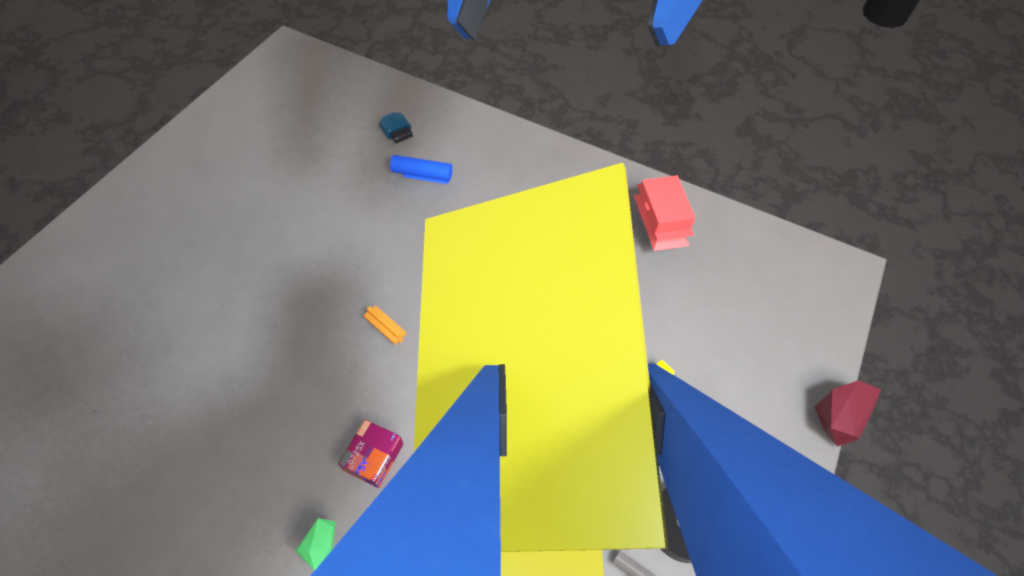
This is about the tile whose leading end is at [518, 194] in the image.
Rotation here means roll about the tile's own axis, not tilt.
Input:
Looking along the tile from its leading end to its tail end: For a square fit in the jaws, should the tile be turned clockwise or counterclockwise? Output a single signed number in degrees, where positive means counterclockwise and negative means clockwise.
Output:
27.4
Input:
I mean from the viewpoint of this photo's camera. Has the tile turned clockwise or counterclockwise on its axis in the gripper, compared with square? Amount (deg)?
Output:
27.4 degrees counterclockwise
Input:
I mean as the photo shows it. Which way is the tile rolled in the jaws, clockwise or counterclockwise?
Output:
Counterclockwise
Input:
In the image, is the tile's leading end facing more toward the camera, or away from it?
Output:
Away
